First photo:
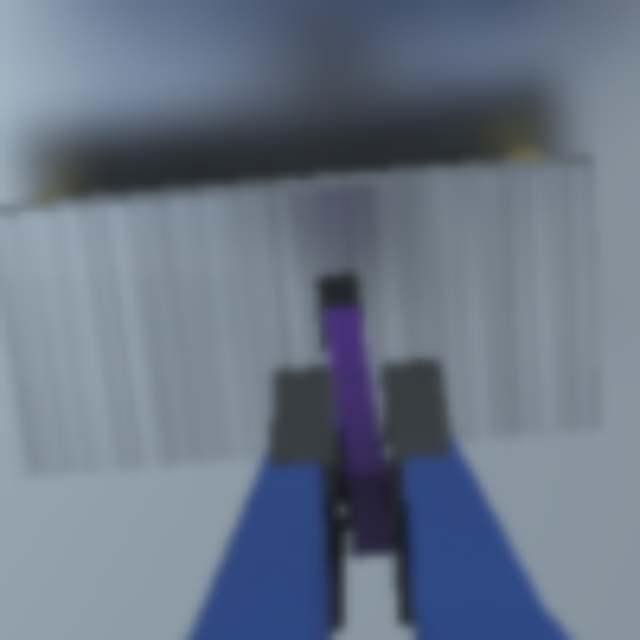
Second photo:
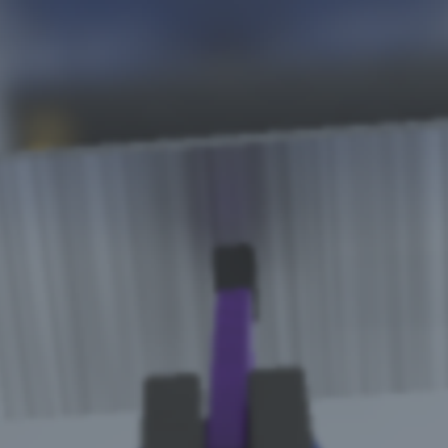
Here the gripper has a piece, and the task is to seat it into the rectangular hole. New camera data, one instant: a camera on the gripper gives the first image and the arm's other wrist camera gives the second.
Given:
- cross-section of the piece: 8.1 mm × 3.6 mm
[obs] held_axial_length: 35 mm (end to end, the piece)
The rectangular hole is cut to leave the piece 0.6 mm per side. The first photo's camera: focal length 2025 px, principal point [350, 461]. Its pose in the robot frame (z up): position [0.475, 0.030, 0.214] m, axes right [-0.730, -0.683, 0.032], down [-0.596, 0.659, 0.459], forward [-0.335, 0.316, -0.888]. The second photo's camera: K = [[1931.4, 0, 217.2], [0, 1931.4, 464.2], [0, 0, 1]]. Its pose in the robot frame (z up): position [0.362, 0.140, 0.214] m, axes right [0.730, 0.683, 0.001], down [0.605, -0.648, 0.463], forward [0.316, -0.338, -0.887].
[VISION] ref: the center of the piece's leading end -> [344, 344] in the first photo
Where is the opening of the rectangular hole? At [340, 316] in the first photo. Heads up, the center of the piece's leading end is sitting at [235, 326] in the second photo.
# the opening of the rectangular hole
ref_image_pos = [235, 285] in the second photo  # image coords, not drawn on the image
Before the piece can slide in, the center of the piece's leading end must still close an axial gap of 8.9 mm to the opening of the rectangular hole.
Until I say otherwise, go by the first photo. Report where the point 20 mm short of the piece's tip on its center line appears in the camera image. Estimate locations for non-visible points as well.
[357, 436]
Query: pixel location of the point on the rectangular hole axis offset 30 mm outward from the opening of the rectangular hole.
[350, 451]
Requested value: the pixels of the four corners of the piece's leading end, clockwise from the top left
[323, 307], [360, 304], [365, 381], [328, 384]
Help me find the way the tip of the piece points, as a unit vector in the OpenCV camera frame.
[-0.06, -0.46, 0.89]
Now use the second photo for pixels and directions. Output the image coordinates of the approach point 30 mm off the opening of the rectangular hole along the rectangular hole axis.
[238, 410]
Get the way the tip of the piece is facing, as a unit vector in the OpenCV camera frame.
[0.03, -0.47, 0.88]
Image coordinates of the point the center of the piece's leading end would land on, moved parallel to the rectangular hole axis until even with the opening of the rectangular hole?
[234, 292]
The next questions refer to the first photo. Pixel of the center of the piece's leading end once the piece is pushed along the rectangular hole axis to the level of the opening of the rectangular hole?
[342, 308]
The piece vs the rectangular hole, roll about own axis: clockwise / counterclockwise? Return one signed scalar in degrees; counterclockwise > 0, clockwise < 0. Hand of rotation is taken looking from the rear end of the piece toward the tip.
-1
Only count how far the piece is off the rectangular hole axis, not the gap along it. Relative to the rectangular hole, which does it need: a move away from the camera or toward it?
away
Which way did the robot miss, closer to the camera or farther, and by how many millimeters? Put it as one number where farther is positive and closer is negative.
-0.8 mm
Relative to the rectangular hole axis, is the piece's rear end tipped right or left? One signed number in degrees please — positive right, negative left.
2
